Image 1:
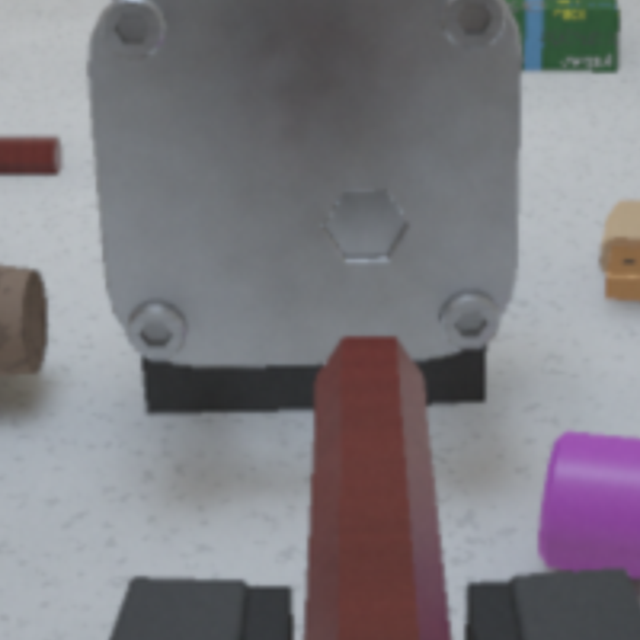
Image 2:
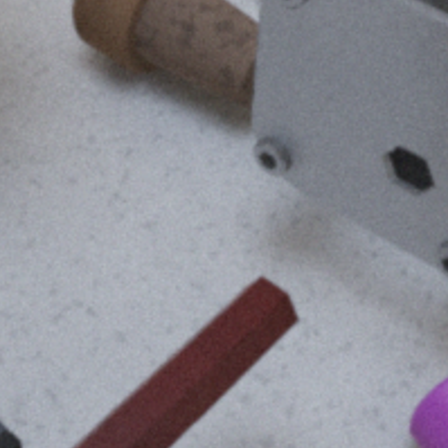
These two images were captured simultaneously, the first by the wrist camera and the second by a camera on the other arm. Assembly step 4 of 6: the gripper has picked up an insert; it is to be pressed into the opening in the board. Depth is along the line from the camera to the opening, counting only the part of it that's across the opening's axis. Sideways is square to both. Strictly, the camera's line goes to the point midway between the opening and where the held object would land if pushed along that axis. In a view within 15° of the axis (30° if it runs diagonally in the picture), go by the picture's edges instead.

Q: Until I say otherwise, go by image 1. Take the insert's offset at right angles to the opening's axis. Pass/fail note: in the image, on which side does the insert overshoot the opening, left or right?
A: Left
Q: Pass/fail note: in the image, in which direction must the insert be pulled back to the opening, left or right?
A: Right
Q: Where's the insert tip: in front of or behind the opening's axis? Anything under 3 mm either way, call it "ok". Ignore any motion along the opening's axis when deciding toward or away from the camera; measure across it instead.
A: ok
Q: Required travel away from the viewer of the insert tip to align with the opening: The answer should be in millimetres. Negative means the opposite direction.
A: -0.5
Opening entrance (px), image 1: (366, 226)
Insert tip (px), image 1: (369, 376)
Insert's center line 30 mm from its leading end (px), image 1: (376, 611)
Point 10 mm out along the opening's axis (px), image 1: (372, 263)
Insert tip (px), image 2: (273, 301)
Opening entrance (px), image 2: (407, 172)
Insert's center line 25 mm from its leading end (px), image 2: (143, 426)
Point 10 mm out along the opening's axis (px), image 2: (371, 210)
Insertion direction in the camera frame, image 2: [0.58, -0.58, 0.58]
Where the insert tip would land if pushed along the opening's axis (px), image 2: (397, 170)
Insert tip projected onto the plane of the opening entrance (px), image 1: (351, 232)
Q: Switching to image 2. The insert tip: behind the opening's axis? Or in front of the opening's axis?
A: Behind
